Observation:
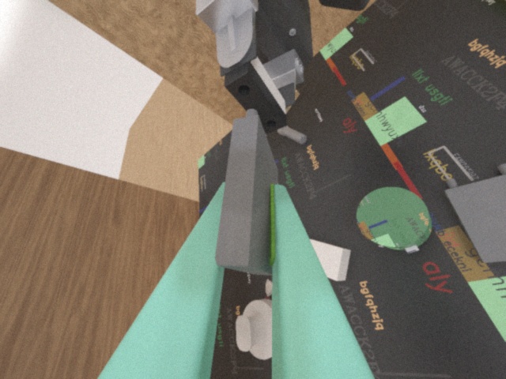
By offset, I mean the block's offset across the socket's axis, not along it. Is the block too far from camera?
No

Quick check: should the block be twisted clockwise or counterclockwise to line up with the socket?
counterclockwise

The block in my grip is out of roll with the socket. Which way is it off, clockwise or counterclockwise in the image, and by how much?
Clockwise, by 16°.

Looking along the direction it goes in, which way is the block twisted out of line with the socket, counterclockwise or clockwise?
It's twisted 16° clockwise out of line.

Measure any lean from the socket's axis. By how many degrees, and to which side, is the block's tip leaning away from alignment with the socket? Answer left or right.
3 degrees, right

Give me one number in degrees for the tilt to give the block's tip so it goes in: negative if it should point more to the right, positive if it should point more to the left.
+3°

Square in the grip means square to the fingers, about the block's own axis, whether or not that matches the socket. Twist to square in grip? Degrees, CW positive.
+18°

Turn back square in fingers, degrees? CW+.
+18°

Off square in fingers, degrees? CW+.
-18°
